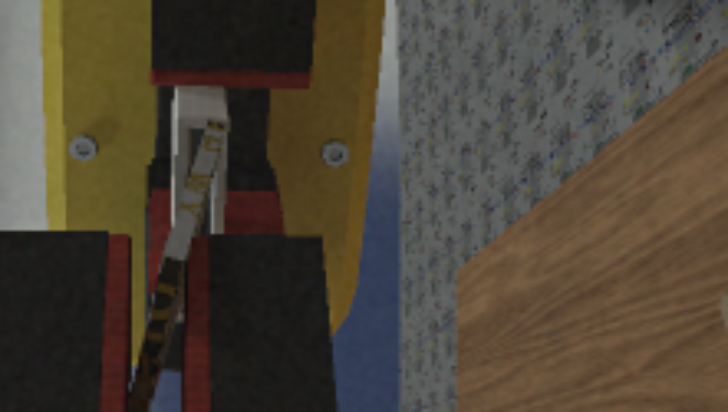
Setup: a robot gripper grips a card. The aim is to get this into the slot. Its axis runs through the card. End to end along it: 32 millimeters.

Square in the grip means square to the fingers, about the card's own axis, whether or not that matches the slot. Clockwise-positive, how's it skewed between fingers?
+10.5°
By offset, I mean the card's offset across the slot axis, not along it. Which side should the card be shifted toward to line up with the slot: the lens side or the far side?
the far side
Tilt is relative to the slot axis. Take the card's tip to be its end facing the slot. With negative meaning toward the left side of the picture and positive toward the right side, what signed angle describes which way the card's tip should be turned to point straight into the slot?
-9.2°
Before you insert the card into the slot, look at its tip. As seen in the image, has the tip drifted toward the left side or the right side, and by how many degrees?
The right side, 9.2 degrees
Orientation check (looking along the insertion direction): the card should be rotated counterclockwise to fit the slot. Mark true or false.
True
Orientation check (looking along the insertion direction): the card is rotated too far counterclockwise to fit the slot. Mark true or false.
False
